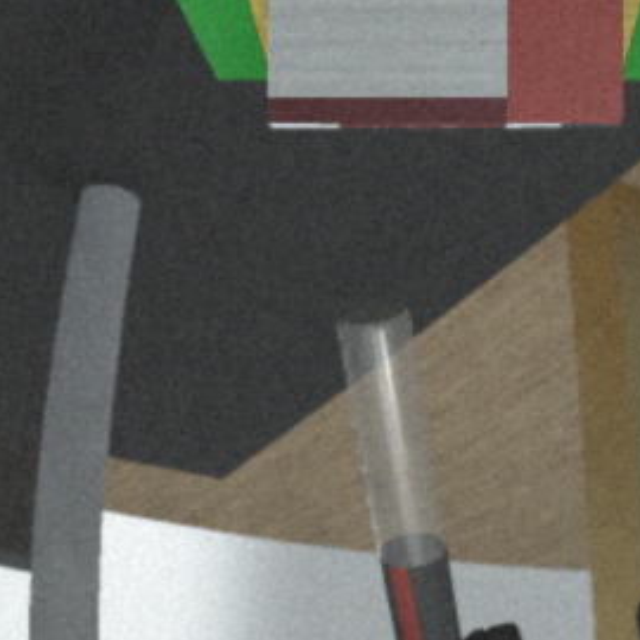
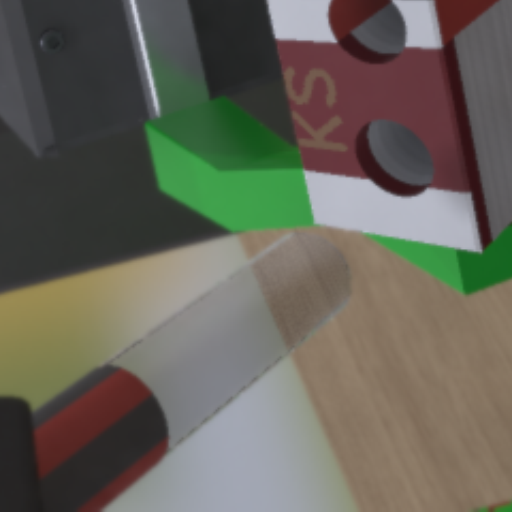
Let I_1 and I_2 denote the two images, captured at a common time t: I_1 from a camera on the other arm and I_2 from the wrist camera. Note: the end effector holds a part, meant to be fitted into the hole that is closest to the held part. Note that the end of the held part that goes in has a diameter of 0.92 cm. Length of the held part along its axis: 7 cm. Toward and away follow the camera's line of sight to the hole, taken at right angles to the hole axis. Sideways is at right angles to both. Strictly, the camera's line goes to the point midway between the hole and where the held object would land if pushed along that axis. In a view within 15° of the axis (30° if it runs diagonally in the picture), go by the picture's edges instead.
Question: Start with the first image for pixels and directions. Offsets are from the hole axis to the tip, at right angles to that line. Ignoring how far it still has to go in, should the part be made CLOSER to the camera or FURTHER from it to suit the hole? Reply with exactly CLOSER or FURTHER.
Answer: CLOSER
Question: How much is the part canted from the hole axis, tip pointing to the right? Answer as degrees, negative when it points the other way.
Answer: -8
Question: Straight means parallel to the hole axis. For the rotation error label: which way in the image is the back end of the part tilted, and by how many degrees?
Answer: Right, 8°
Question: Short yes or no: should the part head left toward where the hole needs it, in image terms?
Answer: No
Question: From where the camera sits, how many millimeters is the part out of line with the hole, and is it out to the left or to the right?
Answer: 1 mm, to the left
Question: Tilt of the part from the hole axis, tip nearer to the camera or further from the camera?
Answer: nearer
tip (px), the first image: (372, 313)
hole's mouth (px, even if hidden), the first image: (378, 120)
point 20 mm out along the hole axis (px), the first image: (379, 285)
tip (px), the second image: (314, 271)
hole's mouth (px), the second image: (393, 158)
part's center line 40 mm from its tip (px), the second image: (87, 444)
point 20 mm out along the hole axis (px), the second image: (305, 236)
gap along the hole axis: 24 mm
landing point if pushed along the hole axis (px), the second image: (422, 171)
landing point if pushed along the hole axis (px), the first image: (370, 118)
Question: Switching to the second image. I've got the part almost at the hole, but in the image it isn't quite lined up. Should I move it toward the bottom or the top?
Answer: top
